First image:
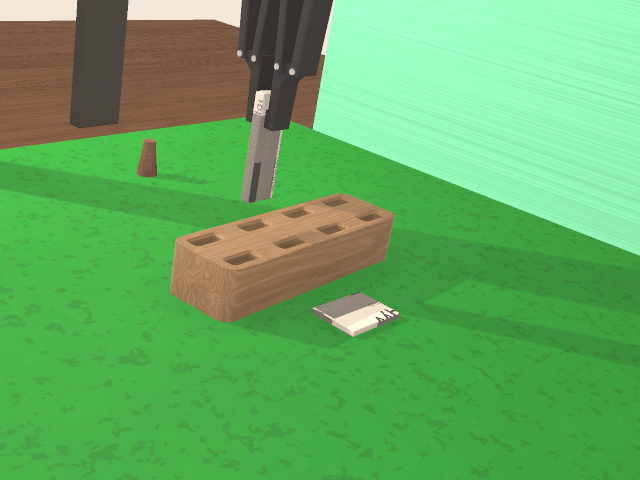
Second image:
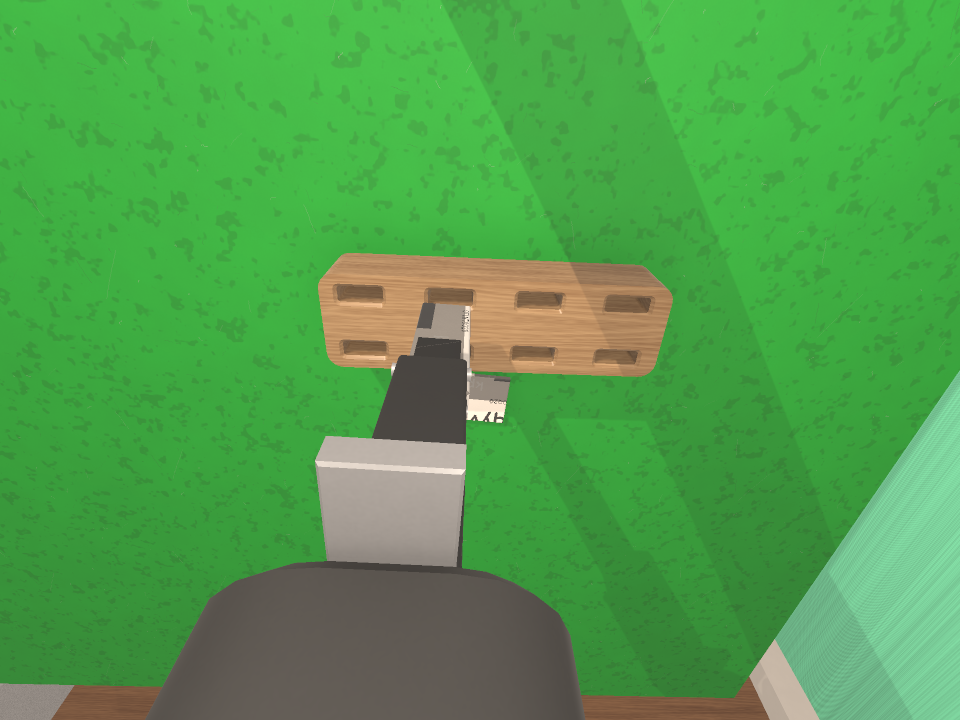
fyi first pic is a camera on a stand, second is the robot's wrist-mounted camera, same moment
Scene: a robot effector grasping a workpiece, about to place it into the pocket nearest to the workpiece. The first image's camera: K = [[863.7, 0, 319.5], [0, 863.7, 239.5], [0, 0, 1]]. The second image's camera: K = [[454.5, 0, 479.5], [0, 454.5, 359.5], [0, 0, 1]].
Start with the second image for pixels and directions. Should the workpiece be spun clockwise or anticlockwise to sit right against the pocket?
anticlockwise
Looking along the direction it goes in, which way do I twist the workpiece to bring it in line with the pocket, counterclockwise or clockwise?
Twist it 2.4° counterclockwise.
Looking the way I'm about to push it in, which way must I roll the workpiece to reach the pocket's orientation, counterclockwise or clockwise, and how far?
Counterclockwise, 2.4°.
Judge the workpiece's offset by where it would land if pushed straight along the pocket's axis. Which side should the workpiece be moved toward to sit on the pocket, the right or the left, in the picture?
right
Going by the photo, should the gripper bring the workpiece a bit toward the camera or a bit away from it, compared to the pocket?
A bit away from the camera, 1 mm.
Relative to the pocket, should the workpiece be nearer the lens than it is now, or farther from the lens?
Farther
